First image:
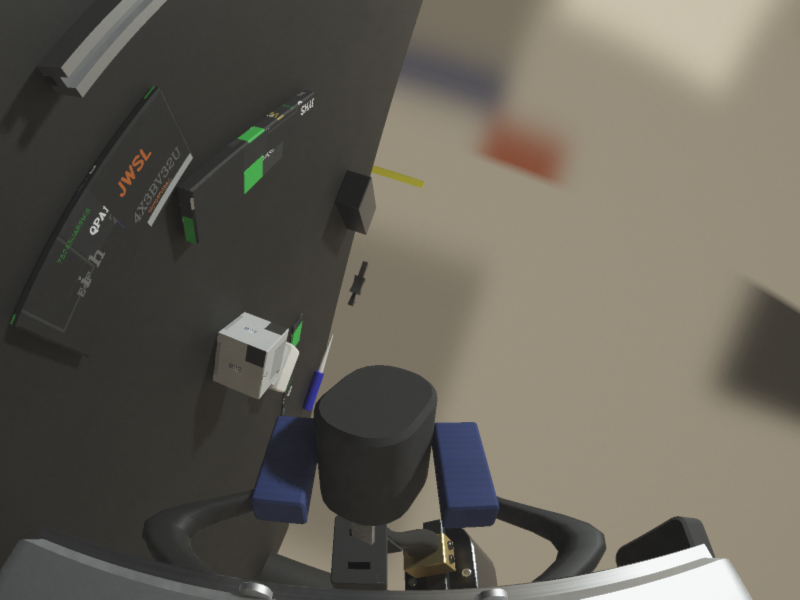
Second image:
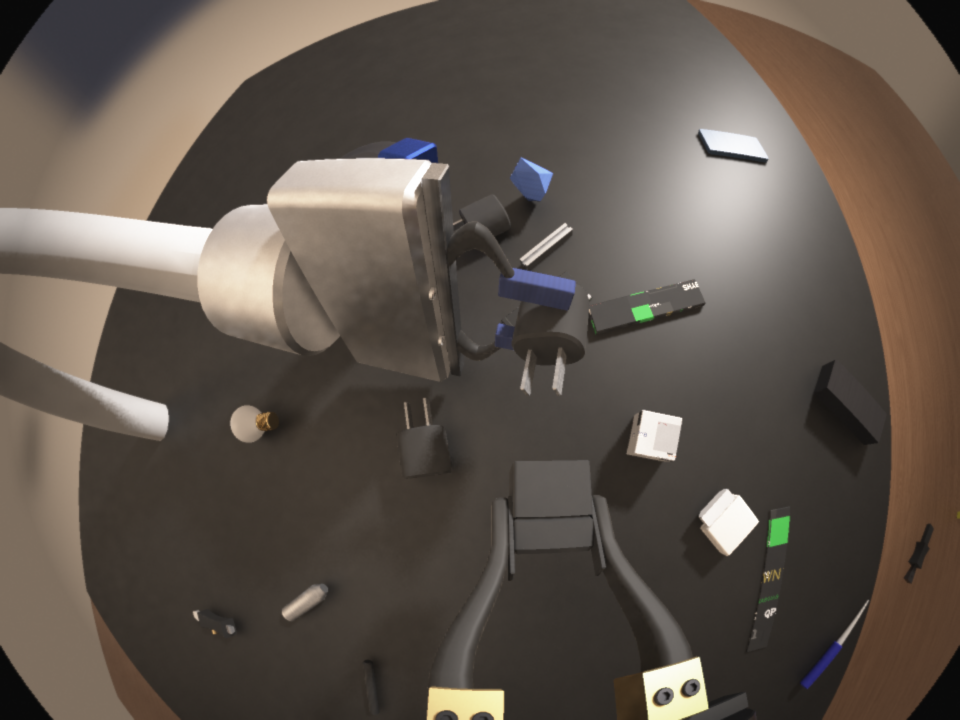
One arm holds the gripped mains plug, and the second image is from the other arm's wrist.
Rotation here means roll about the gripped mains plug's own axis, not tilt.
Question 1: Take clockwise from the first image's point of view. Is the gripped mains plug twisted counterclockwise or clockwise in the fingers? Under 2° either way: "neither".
Clockwise
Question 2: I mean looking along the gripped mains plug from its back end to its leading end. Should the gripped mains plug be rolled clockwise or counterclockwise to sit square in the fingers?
Counterclockwise
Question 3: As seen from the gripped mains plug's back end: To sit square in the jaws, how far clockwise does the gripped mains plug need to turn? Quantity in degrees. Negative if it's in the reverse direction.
-28
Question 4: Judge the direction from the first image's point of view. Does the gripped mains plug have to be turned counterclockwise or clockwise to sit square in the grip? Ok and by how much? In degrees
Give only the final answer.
Counterclockwise, 28°
